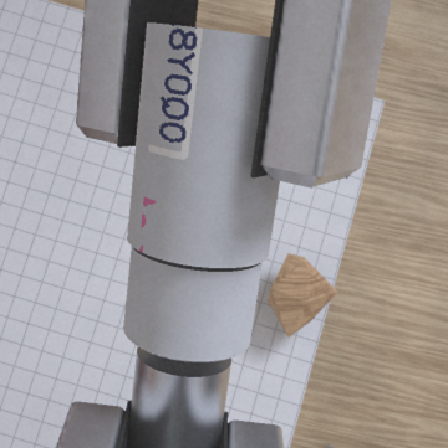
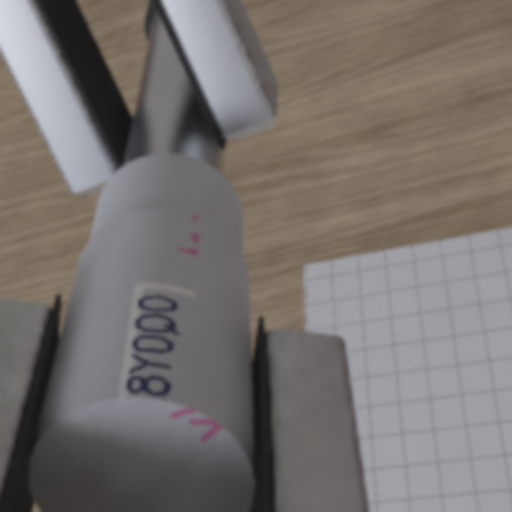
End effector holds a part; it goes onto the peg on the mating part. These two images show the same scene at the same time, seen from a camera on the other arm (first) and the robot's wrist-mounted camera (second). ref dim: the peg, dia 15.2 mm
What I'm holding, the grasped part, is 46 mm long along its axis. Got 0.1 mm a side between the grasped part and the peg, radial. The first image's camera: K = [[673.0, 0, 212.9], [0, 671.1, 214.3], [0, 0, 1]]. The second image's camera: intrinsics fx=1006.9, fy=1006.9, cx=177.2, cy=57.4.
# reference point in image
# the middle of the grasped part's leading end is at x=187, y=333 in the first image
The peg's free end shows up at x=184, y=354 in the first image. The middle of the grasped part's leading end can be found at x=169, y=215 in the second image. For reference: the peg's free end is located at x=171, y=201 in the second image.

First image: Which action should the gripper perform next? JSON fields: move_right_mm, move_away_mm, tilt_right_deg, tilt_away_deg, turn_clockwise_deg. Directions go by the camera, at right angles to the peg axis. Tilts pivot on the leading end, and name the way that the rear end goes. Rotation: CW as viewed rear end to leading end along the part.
{"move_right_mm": 0.0, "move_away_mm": 0.0, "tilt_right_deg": 0, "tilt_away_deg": 0, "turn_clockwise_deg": 0}
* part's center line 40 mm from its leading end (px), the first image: x=219, y=76
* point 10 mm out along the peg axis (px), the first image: x=191, y=295
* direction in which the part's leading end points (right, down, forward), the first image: [-0.12, 0.96, 0.24]
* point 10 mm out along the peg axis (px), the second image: x=166, y=242
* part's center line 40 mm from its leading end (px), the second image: x=146, y=435
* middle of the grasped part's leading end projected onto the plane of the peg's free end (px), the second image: x=171, y=201
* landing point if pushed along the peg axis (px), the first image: x=184, y=354
